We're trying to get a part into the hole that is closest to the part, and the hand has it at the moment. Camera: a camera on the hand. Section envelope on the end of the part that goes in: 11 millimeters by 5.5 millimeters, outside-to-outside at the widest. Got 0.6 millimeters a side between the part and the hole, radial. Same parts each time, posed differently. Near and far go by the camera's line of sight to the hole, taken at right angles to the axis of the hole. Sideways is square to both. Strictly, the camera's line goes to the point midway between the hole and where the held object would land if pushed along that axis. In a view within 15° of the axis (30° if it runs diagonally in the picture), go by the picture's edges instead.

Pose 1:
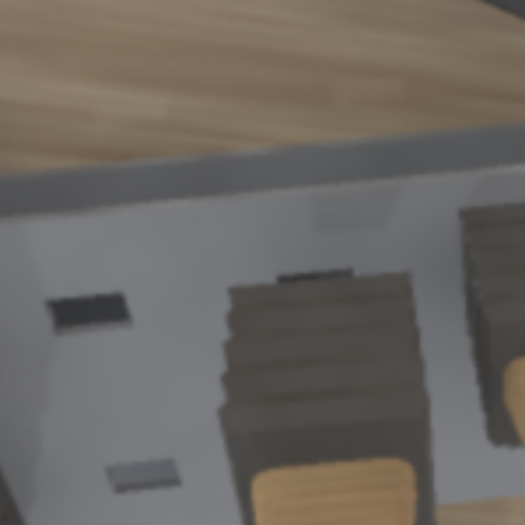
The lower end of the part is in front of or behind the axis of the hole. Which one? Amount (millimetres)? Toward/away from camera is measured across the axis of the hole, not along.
in front, 3.3 mm
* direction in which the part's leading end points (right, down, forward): [-0.12, -0.65, 0.75]

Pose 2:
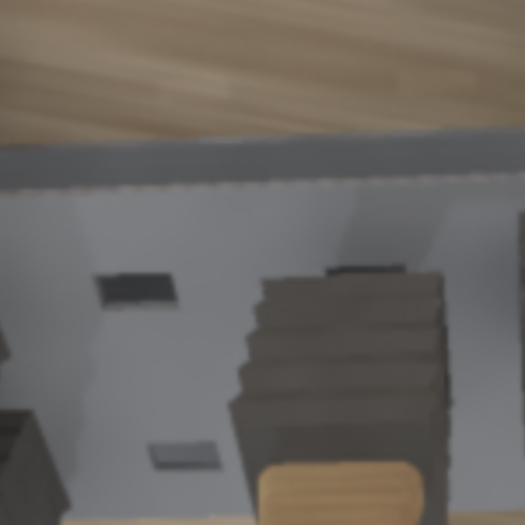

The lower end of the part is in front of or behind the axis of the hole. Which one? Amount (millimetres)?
in front, 0.3 mm
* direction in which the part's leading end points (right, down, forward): [0.00, -0.66, 0.75]

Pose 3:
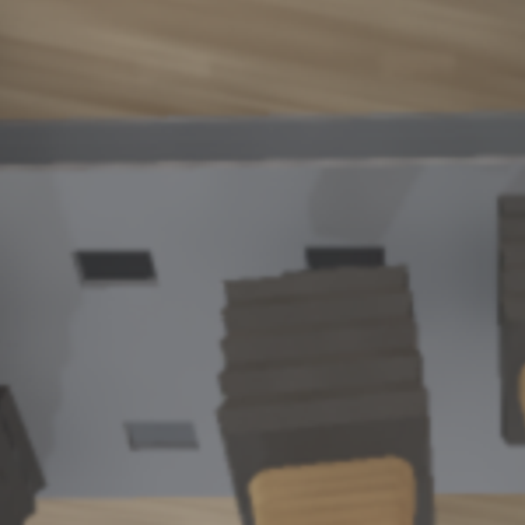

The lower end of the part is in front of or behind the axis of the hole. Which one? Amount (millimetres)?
behind, 0.8 mm
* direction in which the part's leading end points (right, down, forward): [-0.13, -0.67, 0.73]

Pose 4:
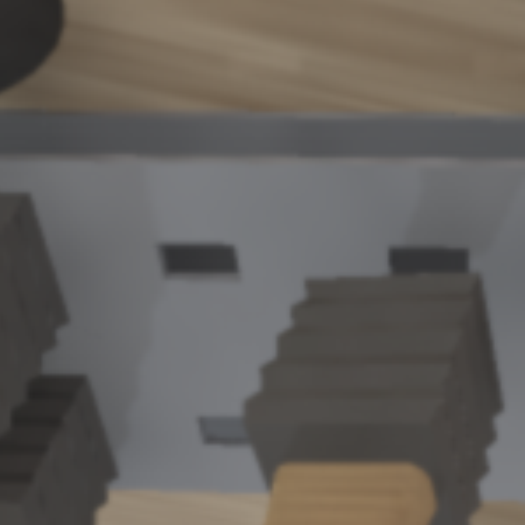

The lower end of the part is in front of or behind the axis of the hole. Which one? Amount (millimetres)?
behind, 1.7 mm
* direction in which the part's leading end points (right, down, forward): [0.17, -0.66, 0.73]

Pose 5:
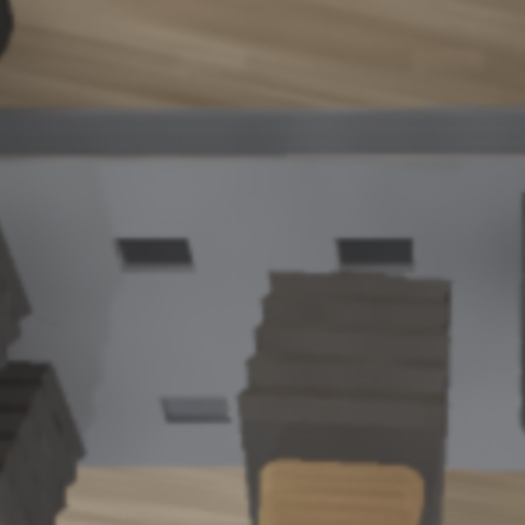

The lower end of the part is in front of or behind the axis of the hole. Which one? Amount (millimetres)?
in front, 1.7 mm
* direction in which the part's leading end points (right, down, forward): [0.00, -0.66, 0.75]

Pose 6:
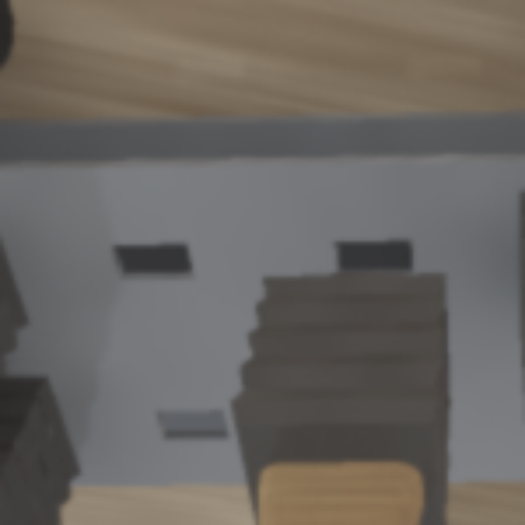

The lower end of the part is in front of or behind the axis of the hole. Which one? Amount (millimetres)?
in front, 1.9 mm
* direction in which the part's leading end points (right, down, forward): [0.00, -0.66, 0.75]

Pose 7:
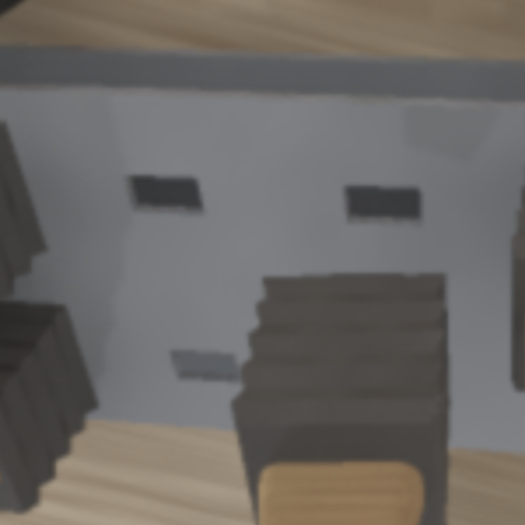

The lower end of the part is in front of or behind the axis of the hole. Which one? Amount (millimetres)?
behind, 6.7 mm
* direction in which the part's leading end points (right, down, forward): [0.00, -0.66, 0.75]

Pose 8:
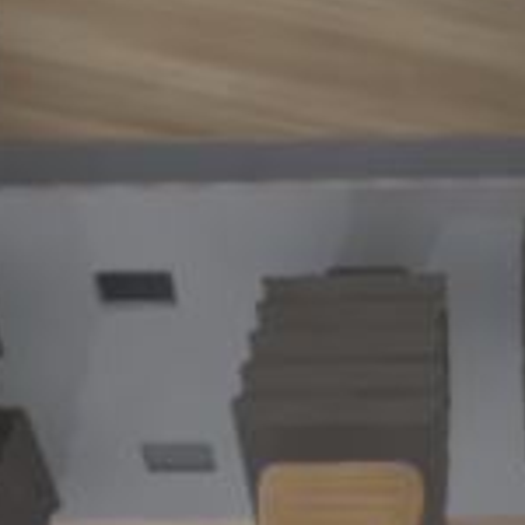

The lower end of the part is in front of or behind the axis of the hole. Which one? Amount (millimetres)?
0.0 mm
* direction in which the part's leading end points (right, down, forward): [0.00, -0.66, 0.75]
